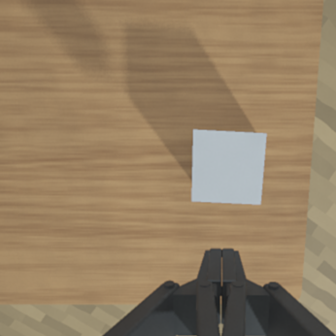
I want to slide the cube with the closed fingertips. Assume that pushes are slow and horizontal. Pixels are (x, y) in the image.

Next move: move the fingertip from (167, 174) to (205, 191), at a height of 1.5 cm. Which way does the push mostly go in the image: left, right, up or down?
right

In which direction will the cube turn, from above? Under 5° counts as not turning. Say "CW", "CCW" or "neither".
CCW
